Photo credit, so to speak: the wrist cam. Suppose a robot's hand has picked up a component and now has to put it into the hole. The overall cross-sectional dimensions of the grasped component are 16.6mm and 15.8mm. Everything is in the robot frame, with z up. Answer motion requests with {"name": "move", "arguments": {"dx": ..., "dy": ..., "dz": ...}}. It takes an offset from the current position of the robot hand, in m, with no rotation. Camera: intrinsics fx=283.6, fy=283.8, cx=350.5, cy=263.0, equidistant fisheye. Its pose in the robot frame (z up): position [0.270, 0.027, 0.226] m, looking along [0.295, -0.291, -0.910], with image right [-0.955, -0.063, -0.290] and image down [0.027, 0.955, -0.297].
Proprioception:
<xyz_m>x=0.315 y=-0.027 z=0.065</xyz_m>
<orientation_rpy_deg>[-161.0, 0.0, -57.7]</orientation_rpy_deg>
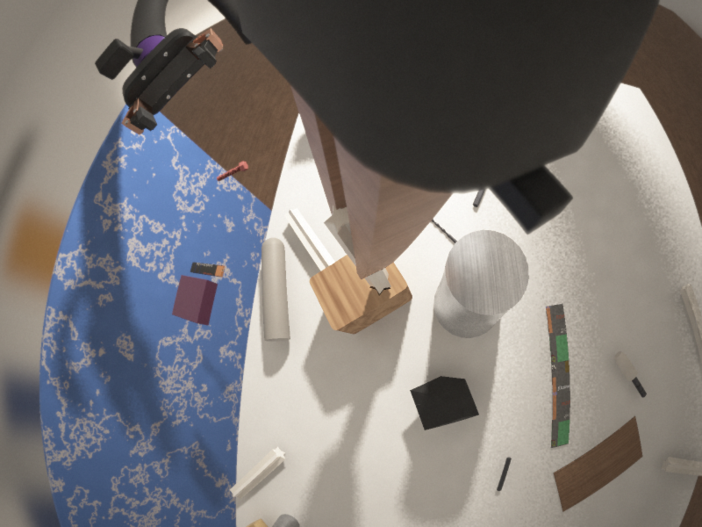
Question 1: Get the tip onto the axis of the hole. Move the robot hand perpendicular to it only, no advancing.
{"name": "move", "arguments": {"dx": 0.001, "dy": 0.001, "dz": 0.000}}

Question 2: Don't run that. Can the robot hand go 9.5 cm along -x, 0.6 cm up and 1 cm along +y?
{"name": "move", "arguments": {"dx": -0.095, "dy": 0.010, "dz": 0.006}}
